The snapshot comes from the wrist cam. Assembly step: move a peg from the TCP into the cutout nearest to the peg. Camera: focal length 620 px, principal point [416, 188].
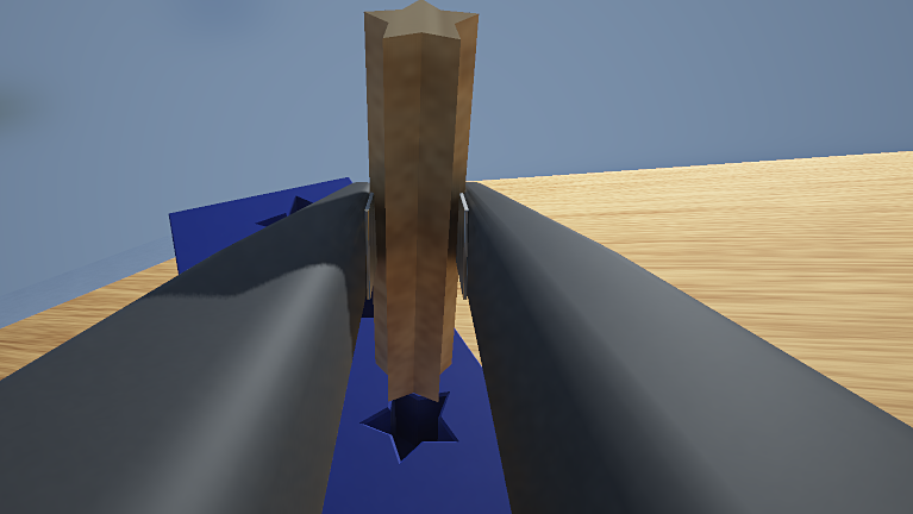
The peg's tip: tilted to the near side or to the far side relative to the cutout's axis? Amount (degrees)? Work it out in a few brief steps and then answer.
If it were straight, the peg would be seen about 43° from end-on
It's seen about 38° from end-on
Its rear end leans 43 - 38 = 5° to the near side, so its tip points to the far side
Final answer: Far side, 5 deg

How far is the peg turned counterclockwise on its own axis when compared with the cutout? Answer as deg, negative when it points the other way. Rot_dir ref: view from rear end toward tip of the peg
-23
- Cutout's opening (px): [412, 418]
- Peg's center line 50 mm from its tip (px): [417, 208]
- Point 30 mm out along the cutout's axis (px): [411, 331]
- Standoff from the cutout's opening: 18.0 mm
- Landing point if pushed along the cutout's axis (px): [413, 424]
